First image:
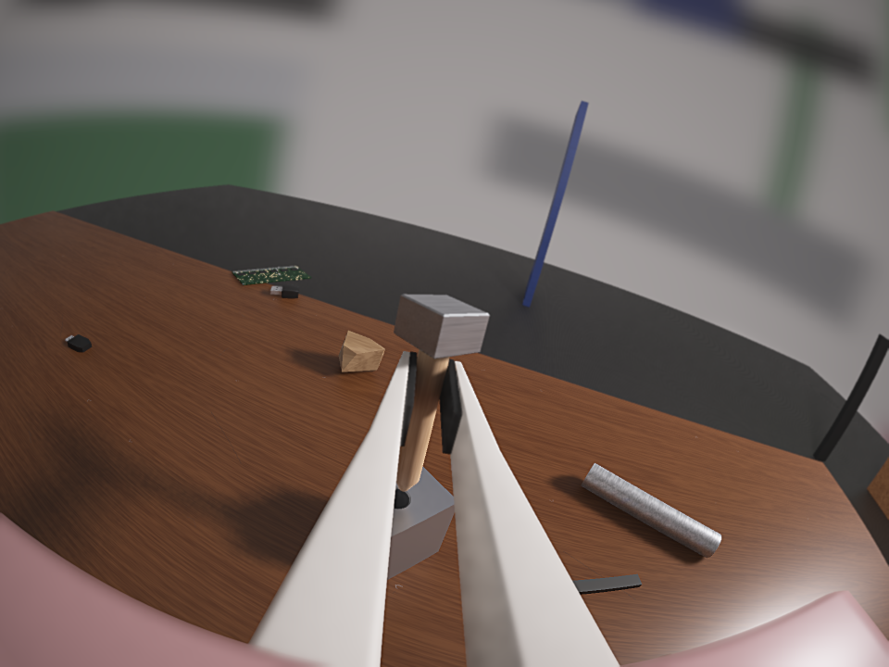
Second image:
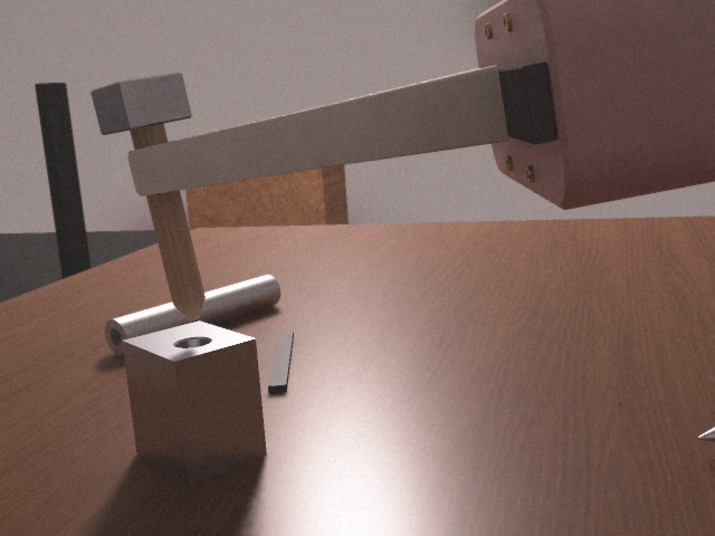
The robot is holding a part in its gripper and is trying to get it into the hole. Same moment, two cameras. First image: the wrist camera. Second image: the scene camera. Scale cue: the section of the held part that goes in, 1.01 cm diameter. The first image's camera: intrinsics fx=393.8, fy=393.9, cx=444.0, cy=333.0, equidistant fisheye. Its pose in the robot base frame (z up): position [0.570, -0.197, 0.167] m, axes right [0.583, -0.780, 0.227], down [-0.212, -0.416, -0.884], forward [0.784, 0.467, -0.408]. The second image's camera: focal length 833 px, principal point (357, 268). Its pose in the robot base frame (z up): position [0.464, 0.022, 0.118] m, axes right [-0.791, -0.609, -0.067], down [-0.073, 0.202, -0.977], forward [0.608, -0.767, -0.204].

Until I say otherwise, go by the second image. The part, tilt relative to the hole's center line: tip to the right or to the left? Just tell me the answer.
Right
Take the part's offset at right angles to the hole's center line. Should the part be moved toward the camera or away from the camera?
toward the camera
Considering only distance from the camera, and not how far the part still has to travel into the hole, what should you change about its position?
Move it closer to the camera
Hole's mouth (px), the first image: (396, 497)
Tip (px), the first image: (403, 488)
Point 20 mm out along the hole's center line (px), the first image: (404, 463)
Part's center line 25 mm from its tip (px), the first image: (415, 436)
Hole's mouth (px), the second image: (192, 342)
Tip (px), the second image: (193, 319)
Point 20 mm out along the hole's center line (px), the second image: (185, 279)
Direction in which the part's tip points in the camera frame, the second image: [0.19, 0.96, 0.21]
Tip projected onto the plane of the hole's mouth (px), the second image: (196, 340)
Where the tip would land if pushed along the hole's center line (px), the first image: (400, 499)
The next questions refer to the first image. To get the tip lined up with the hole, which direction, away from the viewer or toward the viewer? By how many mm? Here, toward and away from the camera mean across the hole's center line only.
0.5 mm away
